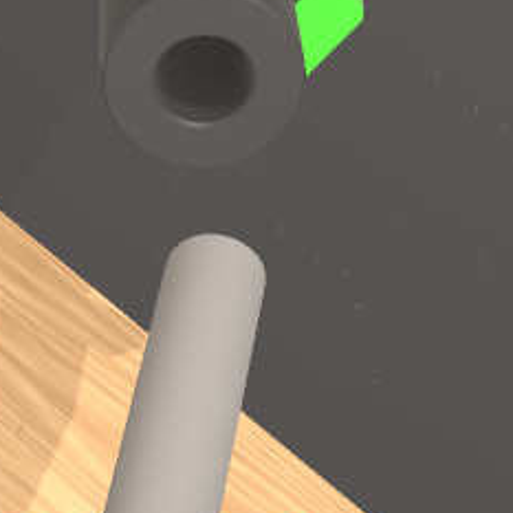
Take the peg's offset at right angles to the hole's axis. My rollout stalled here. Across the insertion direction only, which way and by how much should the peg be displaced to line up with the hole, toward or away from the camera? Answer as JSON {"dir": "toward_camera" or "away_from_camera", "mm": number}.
{"dir": "toward_camera", "mm": 7}
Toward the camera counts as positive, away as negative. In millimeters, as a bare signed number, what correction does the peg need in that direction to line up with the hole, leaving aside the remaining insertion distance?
7
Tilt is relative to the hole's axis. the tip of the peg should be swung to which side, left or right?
left
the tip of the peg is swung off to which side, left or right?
right
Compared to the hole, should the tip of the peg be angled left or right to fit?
Left.
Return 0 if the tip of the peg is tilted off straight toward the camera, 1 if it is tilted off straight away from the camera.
0
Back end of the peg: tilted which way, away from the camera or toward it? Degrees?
Away from the camera, 4°
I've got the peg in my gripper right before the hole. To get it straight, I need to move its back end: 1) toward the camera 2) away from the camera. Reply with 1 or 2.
1
